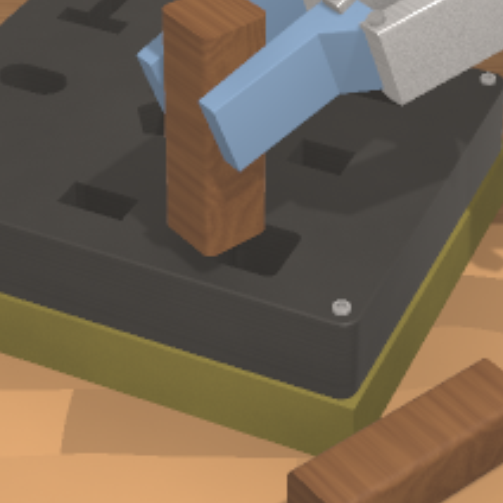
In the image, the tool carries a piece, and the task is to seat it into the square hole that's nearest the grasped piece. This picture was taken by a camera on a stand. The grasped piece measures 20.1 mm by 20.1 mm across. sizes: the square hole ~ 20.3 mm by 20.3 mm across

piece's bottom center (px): (216, 225)
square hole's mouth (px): (254, 246)
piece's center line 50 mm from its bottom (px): (214, 69)
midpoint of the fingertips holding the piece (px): (187, 112)
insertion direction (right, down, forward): [-0.02, 0.88, 0.47]
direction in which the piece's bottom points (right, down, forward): [-0.02, 0.88, 0.47]
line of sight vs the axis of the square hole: 51°
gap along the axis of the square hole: 7.7 mm
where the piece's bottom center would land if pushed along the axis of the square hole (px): (216, 248)

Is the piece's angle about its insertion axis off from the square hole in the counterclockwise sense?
No.

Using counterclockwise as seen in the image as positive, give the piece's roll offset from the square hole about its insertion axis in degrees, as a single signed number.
-26

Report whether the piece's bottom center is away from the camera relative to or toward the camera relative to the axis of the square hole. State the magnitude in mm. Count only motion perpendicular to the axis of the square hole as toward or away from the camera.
toward, 0.5 mm
